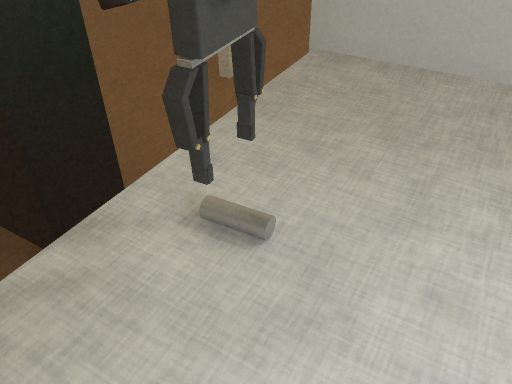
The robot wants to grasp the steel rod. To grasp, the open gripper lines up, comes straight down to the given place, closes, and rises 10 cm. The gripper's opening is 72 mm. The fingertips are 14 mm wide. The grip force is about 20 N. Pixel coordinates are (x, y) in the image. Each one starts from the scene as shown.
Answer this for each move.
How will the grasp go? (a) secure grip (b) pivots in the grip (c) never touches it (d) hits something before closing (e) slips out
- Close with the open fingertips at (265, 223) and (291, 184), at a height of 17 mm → d
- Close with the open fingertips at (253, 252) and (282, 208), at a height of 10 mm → a
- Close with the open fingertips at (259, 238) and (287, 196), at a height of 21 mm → e
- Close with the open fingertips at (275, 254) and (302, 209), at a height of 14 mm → c
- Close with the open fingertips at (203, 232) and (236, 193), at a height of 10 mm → a
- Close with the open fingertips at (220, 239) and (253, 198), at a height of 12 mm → a
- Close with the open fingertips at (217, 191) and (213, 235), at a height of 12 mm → a
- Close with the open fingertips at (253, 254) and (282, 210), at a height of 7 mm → a
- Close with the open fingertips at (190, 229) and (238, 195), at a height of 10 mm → a
